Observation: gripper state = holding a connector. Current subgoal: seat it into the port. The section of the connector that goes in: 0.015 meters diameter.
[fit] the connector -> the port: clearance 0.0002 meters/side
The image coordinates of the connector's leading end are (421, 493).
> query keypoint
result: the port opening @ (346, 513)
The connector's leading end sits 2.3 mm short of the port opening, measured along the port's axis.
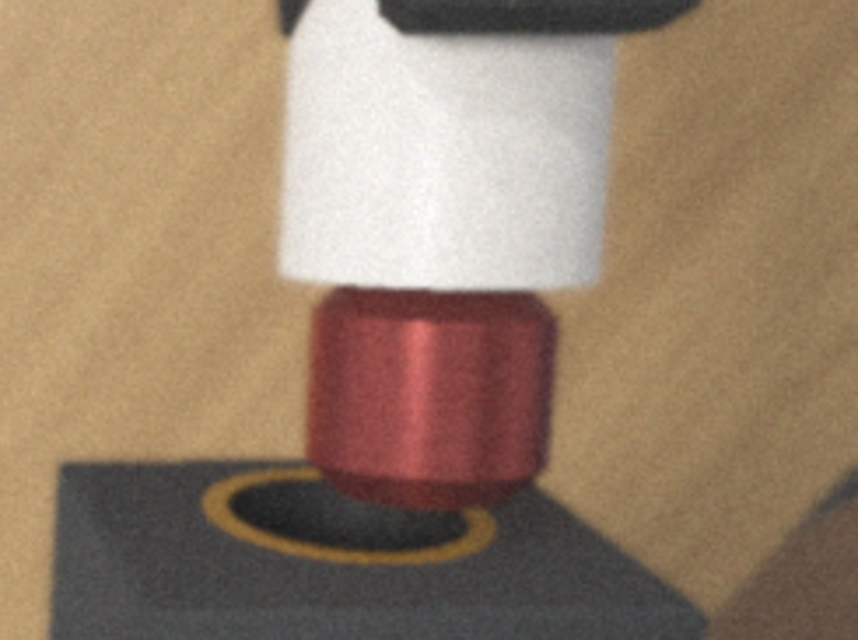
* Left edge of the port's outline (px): (226, 500)
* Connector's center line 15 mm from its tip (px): (435, 260)
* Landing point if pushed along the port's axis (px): (417, 527)

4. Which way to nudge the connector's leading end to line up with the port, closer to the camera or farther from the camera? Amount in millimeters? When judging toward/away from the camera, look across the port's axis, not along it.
1 mm farther

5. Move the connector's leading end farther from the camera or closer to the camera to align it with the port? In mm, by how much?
1 mm farther

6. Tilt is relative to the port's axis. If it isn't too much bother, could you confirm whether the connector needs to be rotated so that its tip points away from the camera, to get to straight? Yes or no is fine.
Yes

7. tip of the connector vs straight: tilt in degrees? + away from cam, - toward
-8°
